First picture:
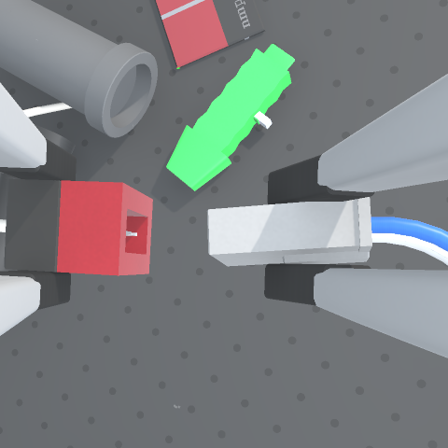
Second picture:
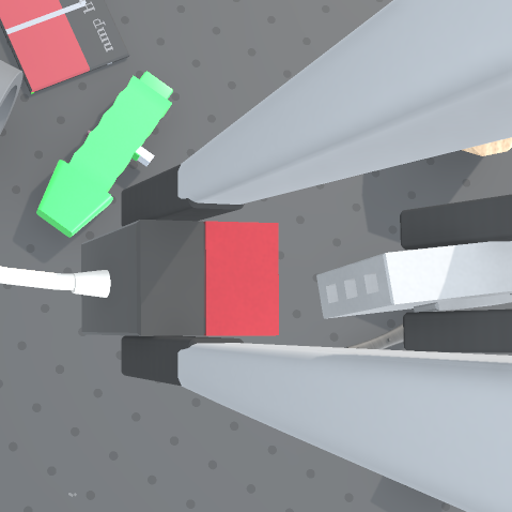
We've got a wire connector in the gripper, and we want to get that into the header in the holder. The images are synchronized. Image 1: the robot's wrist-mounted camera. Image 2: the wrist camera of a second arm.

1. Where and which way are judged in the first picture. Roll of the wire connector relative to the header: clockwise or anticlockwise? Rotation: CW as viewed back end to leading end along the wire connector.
clockwise
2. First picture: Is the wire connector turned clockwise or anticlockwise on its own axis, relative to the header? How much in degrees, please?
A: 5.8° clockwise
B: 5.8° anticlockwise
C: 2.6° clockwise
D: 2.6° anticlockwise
A
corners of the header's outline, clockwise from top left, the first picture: [127, 208], [148, 216], [146, 254], [125, 252]
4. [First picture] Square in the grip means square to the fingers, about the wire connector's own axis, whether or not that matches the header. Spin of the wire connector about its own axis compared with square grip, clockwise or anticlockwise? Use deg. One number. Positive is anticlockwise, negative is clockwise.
-5.5
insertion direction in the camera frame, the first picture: [-0.98, -0.06, 0.17]
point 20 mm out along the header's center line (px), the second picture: [330, 285]
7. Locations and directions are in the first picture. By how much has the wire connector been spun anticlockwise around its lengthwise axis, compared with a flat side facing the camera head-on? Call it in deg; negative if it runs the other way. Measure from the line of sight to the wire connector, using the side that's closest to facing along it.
-8.8
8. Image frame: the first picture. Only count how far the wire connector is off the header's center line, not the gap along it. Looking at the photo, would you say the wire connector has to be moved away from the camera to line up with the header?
Yes
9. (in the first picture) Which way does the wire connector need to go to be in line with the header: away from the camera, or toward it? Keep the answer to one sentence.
It needs to go away from the camera.
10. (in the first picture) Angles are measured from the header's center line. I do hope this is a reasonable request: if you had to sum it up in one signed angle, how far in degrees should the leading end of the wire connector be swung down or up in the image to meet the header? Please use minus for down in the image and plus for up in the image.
+6.4°
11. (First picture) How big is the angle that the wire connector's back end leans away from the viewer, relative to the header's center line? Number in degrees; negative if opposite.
-4.3
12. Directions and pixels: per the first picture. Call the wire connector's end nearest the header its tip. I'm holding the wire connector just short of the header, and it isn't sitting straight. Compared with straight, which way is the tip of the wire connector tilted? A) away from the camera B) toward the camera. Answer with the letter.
A
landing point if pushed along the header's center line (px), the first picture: [128, 236]
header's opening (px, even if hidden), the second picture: [231, 284]
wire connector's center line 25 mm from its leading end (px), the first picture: [345, 231]
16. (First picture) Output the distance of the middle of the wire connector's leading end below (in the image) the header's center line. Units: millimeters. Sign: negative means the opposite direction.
0.7
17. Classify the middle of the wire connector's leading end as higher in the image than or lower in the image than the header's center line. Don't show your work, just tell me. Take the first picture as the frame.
lower
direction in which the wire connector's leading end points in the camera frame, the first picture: [-0.97, 0.05, 0.24]
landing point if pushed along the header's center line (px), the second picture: [255, 287]
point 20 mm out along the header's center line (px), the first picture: [228, 237]
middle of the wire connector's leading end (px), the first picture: [217, 240]
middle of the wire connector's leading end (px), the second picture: [350, 288]
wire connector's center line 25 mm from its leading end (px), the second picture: [481, 274]
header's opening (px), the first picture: [137, 233]
